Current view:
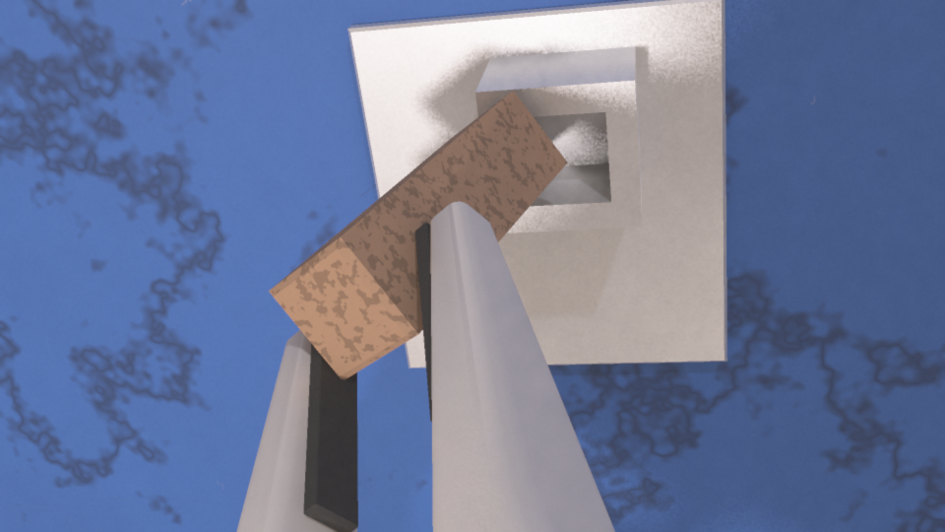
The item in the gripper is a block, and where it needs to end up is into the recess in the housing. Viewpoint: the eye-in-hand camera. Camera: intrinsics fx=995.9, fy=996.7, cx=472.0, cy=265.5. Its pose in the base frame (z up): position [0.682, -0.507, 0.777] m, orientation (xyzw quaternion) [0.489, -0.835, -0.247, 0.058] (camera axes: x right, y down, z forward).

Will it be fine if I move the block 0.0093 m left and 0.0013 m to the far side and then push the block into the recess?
Not yet. That move goes the wrong way. Swing the block's back end 14° right and 3° to the near side, pivoting on its tip. Twist it 35° clockwise, as seen from its back end. Move the block 0.0093 m right and 0.0013 m to the far side. Then push it straight in.
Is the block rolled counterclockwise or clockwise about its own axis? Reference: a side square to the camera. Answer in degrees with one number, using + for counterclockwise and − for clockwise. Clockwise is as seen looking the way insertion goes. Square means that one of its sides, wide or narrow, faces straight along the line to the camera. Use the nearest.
-7
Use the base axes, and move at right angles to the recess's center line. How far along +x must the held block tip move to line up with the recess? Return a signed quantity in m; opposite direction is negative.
-0.0073
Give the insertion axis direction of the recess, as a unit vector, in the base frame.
[0.00, 0.00, -1.00]
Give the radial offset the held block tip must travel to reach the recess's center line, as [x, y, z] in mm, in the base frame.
[-7.3, -6.0, 0.0]
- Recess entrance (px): [560, 160]
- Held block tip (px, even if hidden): [510, 147]
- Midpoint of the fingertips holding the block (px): [384, 282]
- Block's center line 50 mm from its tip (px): [381, 273]
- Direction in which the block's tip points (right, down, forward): [0.39, -0.45, 0.81]
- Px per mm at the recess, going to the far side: 5.1
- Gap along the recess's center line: 0.0026 m
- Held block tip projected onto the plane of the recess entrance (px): [512, 142]
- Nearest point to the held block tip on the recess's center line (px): [559, 166]
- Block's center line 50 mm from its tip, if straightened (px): [469, 282]
